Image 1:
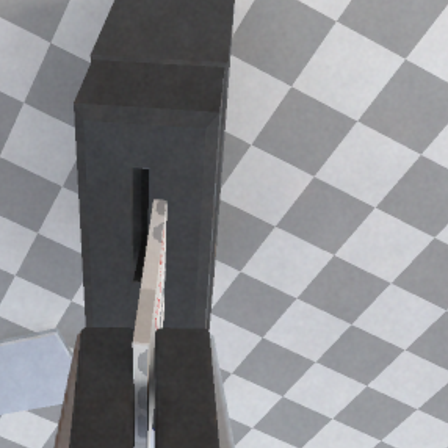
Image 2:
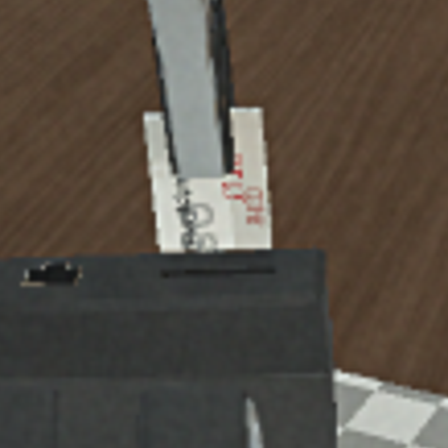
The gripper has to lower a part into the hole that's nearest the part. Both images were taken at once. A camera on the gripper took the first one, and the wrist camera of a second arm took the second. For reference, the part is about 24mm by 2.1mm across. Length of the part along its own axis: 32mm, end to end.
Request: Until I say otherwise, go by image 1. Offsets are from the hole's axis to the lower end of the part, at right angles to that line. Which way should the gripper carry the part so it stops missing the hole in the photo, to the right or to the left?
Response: It should carry it to the left.

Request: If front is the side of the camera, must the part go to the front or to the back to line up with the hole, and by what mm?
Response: To the back, 0.9 mm.

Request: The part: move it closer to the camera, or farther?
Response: Farther

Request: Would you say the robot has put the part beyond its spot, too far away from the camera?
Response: No

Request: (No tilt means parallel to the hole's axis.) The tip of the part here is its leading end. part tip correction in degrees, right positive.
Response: 2.1
